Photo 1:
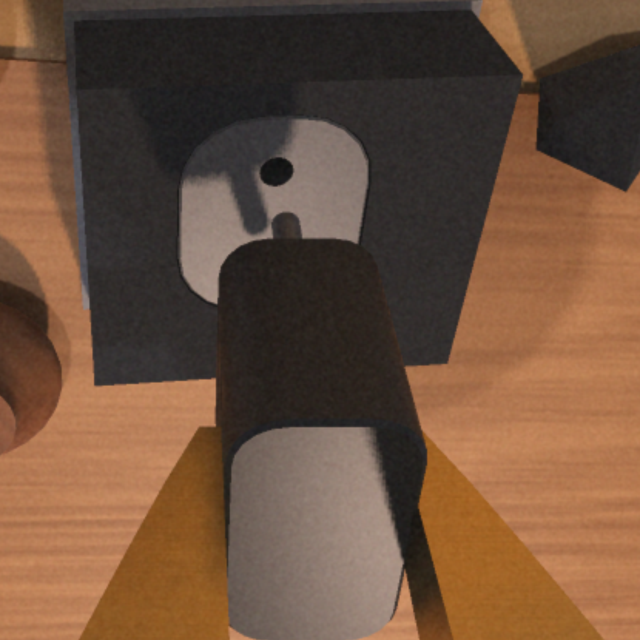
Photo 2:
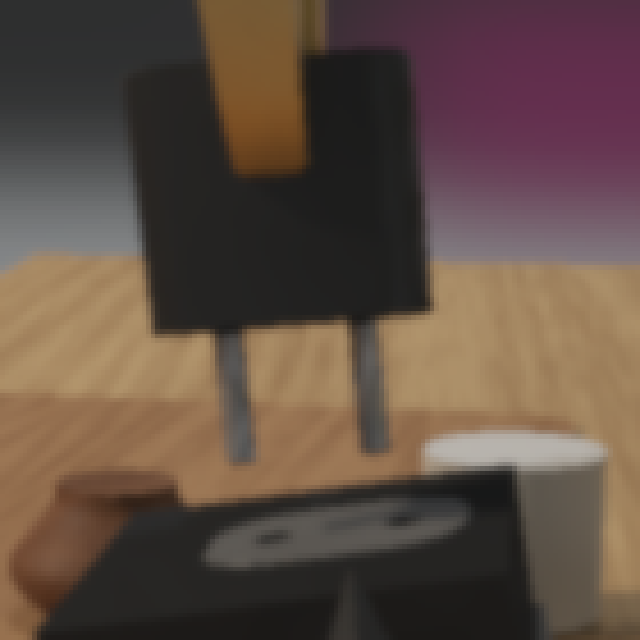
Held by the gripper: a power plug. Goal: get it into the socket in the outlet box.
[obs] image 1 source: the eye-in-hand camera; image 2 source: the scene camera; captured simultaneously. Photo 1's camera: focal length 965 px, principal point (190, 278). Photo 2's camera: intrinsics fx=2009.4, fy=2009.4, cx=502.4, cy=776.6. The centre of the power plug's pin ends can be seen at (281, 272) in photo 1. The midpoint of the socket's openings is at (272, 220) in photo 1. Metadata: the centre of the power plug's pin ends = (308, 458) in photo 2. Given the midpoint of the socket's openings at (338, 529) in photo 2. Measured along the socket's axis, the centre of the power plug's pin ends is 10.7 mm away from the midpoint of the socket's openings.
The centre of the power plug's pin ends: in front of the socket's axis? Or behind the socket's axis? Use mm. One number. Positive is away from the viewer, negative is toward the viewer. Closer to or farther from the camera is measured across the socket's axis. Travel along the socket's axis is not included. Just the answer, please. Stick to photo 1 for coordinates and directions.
+2.3
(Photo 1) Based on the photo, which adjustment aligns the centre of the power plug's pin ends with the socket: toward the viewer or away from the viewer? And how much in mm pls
2.3 mm toward
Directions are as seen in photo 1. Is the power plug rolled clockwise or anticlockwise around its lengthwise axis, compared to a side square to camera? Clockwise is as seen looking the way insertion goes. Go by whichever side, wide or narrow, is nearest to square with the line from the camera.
clockwise
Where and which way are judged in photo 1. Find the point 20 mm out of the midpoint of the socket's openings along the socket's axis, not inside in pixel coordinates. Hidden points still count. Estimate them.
(295, 299)
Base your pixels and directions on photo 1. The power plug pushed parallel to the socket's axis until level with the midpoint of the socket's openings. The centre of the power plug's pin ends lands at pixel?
(270, 232)
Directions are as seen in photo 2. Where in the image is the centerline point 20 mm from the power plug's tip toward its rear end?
(294, 314)
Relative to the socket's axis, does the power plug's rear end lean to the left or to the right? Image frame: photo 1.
left
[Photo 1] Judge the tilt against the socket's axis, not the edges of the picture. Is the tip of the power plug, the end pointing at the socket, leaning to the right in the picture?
Yes
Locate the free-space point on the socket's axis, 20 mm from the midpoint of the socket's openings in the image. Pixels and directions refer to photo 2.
(314, 390)
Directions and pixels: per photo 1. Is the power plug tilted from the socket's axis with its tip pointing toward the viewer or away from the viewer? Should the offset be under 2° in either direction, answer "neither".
away
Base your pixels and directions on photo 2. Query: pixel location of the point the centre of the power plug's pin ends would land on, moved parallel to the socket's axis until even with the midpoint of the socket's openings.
(321, 531)
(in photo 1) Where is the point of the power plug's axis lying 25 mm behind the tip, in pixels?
(295, 379)
